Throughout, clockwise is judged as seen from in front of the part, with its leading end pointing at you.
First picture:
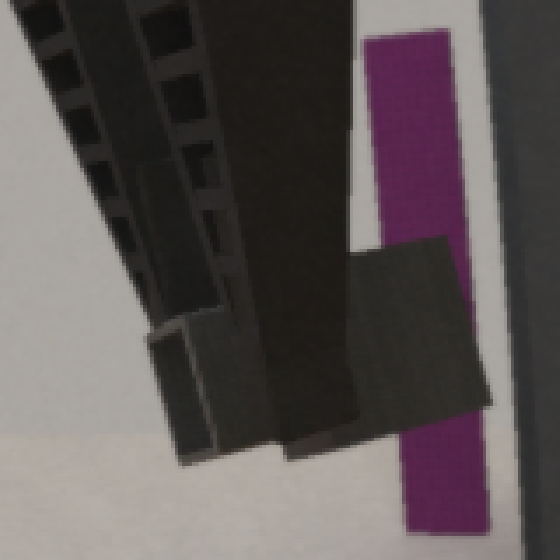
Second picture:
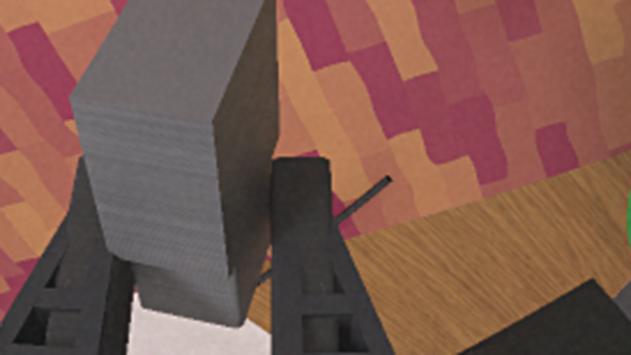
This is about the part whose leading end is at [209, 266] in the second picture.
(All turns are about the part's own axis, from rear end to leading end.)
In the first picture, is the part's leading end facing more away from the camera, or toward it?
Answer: toward
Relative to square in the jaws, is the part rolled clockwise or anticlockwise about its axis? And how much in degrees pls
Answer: 14 degrees anticlockwise
